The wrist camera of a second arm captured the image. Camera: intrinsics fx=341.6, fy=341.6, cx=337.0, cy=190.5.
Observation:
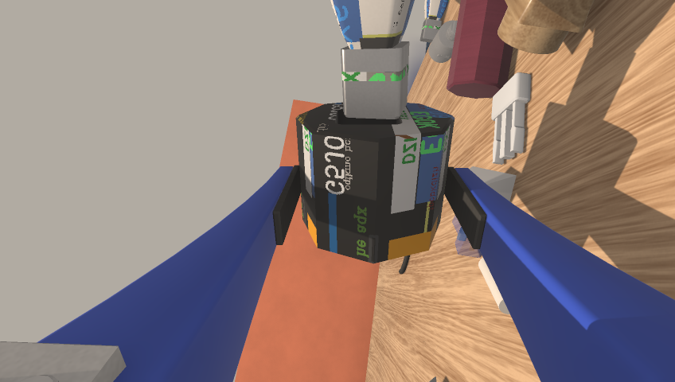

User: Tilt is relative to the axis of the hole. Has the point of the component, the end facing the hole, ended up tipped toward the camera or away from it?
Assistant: Away from it
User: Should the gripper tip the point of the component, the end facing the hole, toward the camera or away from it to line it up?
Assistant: Toward the camera
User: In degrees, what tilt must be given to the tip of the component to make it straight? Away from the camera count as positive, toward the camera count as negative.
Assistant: -3°
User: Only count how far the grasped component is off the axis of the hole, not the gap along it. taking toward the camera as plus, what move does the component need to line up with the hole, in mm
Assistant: +4 mm
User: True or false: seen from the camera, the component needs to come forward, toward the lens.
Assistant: True
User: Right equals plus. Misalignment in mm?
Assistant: 3 mm
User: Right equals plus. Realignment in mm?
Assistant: -3 mm
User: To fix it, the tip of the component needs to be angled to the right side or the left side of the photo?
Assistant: It needs to be angled to the left side.
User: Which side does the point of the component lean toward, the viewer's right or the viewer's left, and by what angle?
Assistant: The viewer's right, 2°
